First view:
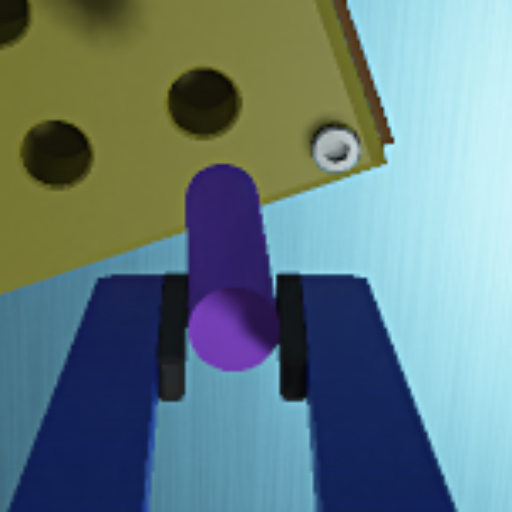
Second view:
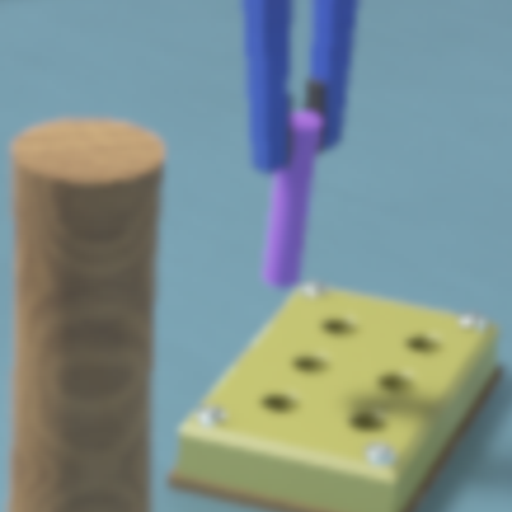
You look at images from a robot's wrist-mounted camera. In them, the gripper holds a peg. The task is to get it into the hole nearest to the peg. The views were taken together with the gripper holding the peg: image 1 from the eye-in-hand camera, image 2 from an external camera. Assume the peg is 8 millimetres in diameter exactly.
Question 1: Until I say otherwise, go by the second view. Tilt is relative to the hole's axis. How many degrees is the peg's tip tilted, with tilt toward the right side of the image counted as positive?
-3°
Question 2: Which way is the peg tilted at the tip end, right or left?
Left
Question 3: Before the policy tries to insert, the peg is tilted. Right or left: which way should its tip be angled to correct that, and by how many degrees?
Right, 3 degrees
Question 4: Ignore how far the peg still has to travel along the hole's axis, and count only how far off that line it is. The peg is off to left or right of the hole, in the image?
Left
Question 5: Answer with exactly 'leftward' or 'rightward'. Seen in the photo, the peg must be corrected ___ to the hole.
rightward
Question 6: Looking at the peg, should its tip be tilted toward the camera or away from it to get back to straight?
toward
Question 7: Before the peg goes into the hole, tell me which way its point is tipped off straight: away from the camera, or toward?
Away
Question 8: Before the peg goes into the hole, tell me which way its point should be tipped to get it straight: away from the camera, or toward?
Toward
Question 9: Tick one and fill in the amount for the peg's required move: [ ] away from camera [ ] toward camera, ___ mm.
Away from camera, 2 mm
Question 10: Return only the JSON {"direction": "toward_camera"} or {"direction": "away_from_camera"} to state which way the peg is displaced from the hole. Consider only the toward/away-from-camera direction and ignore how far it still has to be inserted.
{"direction": "toward_camera"}
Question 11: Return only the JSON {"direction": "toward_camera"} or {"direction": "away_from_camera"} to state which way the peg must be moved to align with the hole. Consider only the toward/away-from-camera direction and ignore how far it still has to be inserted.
{"direction": "away_from_camera"}
